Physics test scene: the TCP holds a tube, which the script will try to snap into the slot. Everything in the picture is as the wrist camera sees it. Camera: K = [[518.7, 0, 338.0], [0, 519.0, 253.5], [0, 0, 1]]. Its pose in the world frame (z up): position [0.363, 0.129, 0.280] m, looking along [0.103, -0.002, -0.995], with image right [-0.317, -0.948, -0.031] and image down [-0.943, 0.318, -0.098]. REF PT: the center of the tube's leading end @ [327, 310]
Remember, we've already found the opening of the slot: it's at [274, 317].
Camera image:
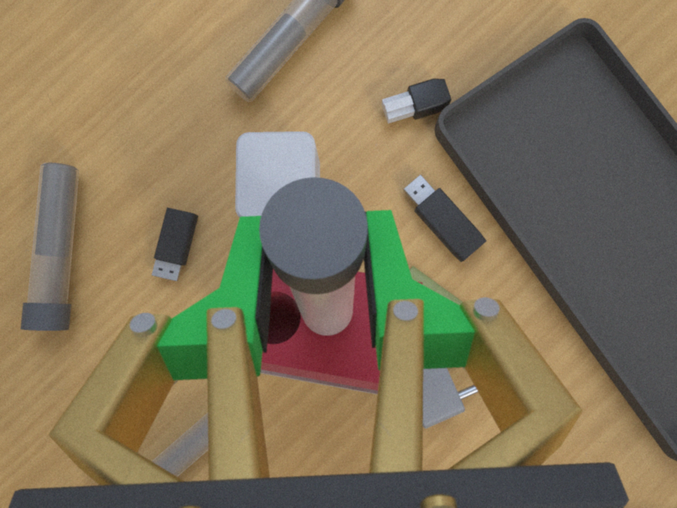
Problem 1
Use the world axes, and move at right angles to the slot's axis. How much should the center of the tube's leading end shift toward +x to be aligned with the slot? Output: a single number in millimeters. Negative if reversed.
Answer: +4.1

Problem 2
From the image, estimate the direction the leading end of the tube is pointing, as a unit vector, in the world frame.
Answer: [-0.19, 0.08, -0.98]

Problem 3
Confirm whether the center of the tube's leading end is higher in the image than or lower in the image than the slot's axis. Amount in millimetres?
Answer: Higher, 2.3 mm

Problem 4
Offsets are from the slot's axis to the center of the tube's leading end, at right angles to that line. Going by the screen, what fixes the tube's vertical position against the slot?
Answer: Bring it lower

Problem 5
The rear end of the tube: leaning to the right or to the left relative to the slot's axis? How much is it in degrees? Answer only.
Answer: Left, 1°

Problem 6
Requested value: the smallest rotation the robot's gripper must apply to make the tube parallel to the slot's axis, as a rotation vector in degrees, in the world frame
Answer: [1, 0, 0]

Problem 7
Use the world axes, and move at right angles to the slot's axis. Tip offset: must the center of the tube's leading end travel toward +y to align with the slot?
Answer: Yes

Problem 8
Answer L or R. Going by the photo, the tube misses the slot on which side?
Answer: R

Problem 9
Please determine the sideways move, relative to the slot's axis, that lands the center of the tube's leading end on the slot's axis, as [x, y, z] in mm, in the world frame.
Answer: [4.1, 19.2, 1.2]
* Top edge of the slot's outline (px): [275, 291]
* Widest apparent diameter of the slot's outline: 54 px
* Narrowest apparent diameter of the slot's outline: 52 px
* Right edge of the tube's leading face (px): [350, 310]
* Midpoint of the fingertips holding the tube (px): [317, 231]
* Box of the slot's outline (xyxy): [247, 291, 300, 344]
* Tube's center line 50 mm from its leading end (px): [321, 274]
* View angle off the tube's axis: 12°
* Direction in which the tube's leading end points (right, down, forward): [0.01, 0.30, 0.95]

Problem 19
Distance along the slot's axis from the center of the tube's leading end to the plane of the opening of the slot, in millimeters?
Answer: Can't tell exactly when looking along the axis: roughly 0 to 11 mm. A look from the side would help.
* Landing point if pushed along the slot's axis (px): [327, 311]
